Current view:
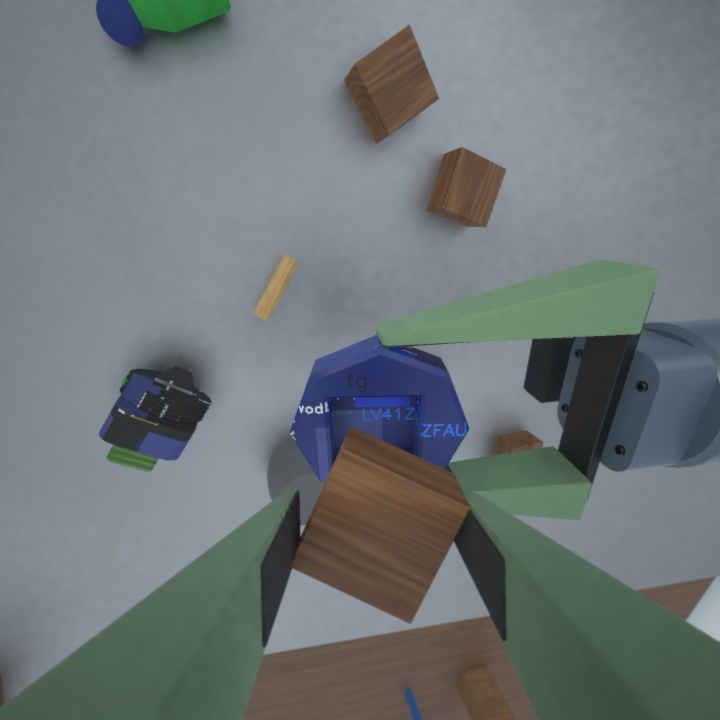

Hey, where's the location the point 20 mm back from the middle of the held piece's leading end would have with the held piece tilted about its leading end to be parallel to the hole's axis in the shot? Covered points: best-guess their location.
(382, 550)

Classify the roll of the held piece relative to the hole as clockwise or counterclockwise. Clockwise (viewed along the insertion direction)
clockwise

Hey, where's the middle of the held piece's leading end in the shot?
(378, 498)

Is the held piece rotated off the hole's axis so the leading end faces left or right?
right

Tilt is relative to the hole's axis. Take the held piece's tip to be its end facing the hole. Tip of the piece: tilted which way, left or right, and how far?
3° to the right

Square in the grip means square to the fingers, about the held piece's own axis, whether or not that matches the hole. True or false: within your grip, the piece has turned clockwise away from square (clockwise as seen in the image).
True

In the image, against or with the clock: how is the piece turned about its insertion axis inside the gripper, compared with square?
with the clock

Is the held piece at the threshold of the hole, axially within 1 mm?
no

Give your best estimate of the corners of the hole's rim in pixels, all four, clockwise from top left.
(327, 400), (421, 398), (417, 472), (332, 474)

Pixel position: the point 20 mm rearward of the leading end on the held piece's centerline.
(377, 532)

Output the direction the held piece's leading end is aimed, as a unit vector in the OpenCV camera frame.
[0.06, -0.09, 0.99]

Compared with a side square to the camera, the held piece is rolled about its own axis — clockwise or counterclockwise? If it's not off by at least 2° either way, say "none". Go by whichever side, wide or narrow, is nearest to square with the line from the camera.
clockwise

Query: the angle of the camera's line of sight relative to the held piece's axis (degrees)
27°

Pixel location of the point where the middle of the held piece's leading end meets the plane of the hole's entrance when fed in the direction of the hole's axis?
(374, 438)

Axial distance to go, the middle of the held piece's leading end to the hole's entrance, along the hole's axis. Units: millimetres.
33.7 mm

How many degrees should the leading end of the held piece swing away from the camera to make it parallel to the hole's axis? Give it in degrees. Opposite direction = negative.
-19

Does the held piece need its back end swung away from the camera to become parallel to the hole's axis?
yes

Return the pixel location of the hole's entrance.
(374, 438)

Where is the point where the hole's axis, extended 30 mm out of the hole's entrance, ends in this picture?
(378, 489)
